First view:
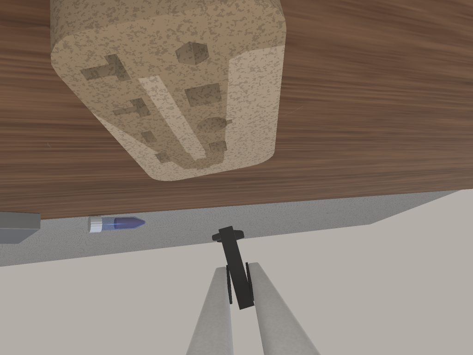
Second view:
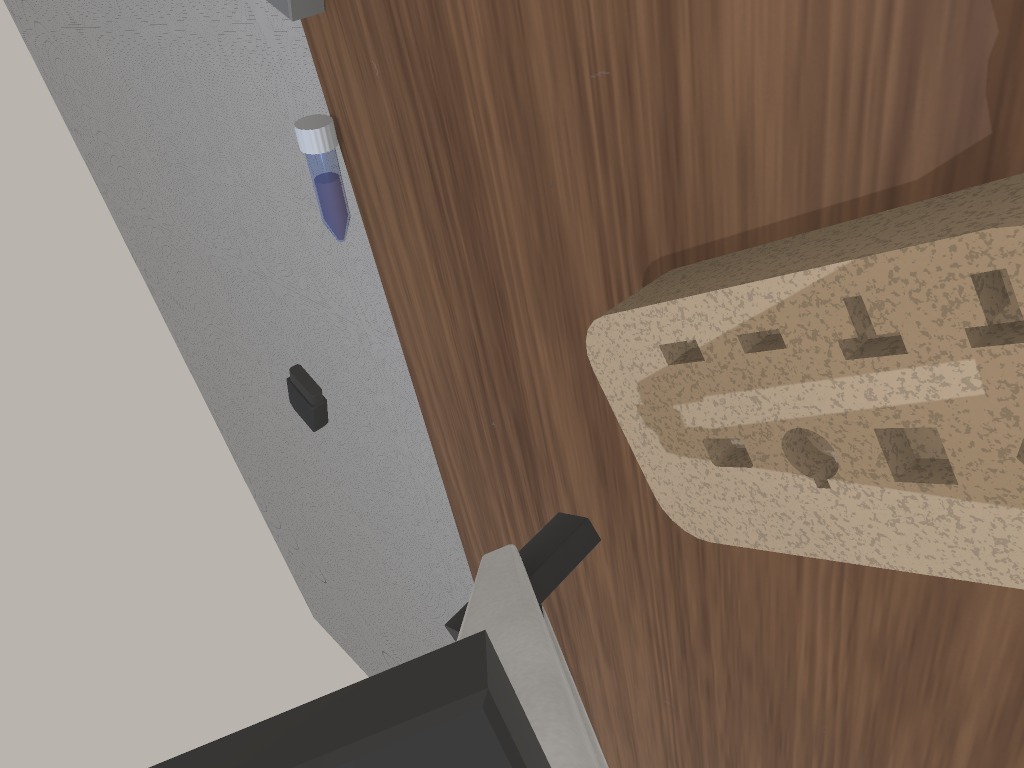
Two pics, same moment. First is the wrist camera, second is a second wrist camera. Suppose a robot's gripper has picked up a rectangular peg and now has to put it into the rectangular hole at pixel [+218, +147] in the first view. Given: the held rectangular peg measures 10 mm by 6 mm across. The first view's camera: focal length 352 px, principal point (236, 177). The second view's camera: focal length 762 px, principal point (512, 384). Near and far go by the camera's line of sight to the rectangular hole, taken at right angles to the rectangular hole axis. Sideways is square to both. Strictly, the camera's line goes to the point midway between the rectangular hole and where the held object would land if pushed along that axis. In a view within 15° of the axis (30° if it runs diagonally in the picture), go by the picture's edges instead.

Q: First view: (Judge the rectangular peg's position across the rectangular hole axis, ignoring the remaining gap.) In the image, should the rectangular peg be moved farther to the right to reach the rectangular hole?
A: Yes
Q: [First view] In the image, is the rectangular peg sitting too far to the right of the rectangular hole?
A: No
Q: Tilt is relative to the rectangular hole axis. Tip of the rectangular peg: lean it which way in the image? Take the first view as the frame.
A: Right
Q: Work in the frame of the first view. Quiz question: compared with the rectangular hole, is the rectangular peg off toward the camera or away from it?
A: Away from it
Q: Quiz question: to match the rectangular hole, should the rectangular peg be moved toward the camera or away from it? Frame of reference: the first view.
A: Toward it
